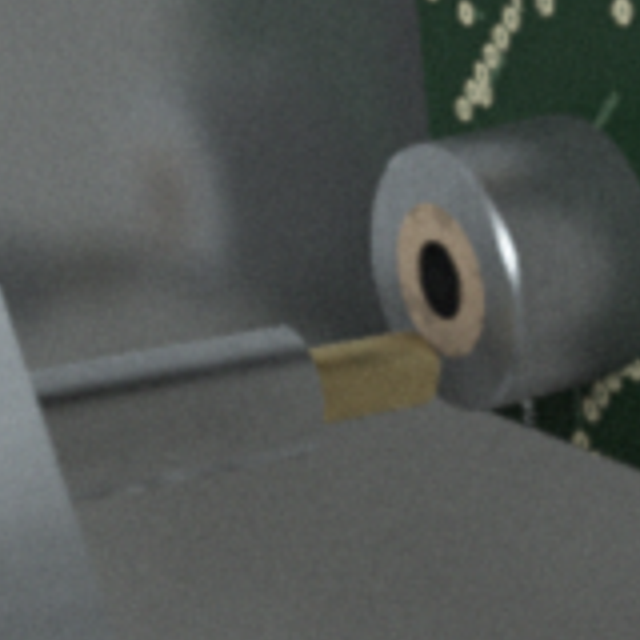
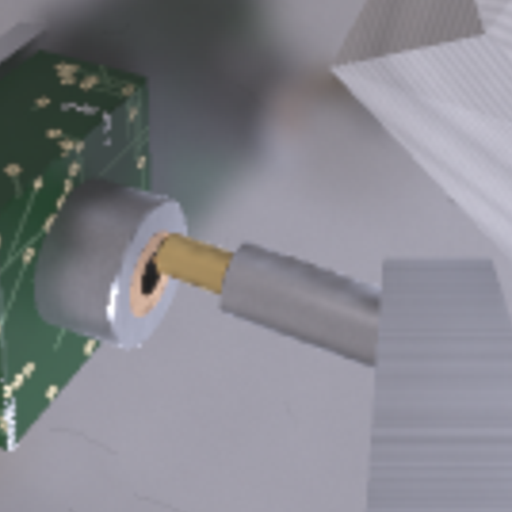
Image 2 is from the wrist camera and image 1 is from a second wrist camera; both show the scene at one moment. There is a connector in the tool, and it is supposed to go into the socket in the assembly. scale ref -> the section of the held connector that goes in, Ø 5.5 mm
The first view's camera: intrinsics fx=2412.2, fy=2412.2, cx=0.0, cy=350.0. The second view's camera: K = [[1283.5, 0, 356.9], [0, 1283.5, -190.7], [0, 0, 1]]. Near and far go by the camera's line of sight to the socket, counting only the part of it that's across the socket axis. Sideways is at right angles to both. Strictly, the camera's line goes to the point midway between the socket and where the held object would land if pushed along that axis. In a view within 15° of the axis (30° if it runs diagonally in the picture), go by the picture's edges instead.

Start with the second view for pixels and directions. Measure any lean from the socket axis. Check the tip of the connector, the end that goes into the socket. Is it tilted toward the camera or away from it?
Toward the camera

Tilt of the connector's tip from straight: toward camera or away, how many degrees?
Toward, 3°

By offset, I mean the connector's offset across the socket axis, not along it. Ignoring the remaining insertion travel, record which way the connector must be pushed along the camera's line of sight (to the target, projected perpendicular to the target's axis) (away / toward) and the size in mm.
Away, 5 mm

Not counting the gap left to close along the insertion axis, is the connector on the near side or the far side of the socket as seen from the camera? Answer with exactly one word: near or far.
near

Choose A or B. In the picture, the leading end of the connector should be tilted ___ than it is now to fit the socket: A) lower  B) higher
A

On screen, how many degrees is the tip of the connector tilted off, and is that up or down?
3°, up

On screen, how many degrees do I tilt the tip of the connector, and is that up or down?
3°, down

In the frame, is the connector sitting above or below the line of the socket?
Above

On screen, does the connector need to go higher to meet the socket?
No

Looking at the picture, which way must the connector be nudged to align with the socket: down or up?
Down
